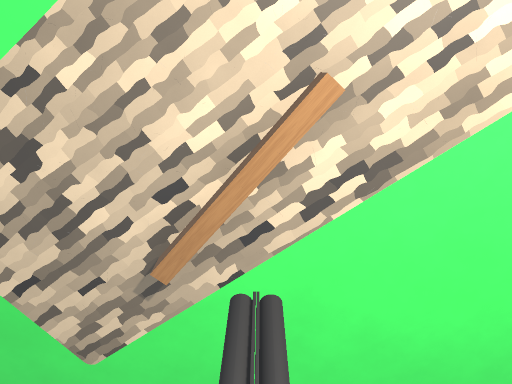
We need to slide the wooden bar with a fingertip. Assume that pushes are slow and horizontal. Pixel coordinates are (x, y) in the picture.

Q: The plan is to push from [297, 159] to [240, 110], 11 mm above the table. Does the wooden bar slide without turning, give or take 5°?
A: No
